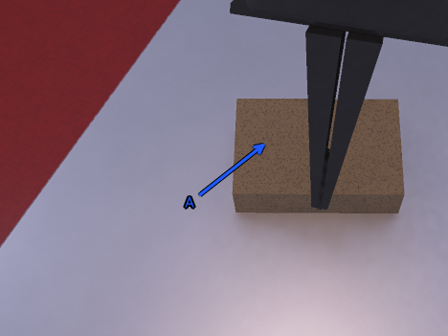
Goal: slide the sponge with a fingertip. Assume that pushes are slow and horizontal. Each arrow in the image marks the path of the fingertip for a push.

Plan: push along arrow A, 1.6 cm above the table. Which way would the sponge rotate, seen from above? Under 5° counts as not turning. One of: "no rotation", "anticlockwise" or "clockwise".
clockwise
